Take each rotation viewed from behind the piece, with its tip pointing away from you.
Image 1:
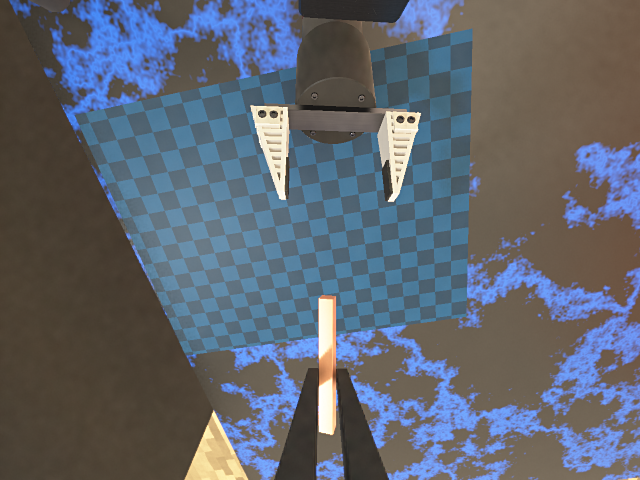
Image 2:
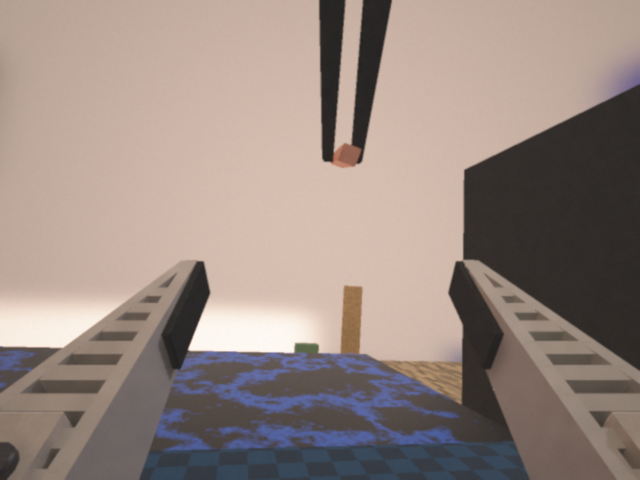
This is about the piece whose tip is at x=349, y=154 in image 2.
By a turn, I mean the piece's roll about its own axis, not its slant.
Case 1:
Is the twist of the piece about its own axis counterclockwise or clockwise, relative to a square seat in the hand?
counterclockwise
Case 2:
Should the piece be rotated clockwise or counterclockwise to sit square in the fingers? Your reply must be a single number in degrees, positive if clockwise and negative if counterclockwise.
16
